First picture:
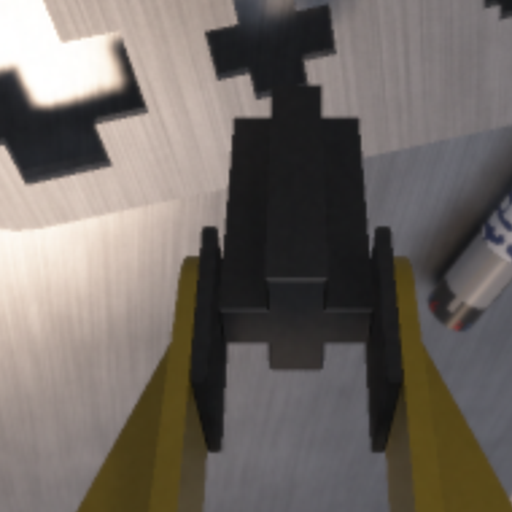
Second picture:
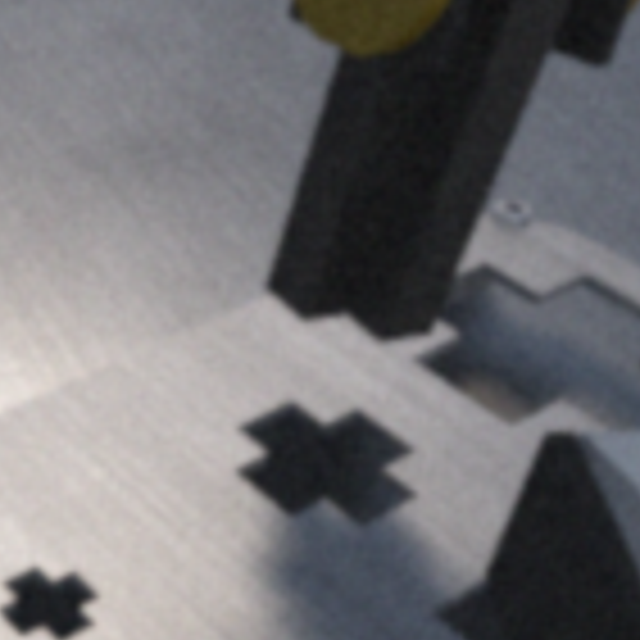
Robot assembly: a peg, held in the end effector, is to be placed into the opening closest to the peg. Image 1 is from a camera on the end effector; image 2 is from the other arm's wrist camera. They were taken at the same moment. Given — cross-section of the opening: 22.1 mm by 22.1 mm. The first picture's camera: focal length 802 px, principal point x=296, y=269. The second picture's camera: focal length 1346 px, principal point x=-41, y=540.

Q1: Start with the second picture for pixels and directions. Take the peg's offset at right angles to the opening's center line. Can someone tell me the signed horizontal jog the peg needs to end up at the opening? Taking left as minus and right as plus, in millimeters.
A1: +2.1 mm

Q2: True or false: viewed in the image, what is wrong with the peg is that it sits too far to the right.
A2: False

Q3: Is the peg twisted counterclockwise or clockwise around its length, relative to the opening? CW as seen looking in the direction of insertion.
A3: clockwise

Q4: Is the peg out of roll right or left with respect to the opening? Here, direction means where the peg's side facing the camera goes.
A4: left

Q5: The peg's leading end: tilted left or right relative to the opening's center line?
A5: left

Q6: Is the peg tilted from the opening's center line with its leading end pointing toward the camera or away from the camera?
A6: toward

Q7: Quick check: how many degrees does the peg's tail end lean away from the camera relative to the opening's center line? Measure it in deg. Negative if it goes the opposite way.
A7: 8
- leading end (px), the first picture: x=296, y=134
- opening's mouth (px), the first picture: x=272, y=43
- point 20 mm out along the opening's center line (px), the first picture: x=289, y=110
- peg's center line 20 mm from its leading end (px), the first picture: x=296, y=225
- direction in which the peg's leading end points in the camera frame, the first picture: [0.00, -0.75, 0.66]
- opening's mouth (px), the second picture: x=325, y=460
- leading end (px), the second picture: x=349, y=297
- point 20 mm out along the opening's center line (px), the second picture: x=360, y=330
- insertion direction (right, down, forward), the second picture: [-0.01, 0.71, 0.71]
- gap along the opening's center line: 0.0233 m
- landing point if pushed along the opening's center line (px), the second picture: x=310, y=451
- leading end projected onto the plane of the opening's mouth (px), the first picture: x=276, y=54

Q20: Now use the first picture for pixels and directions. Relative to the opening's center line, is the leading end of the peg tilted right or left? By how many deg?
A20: right, 9 degrees
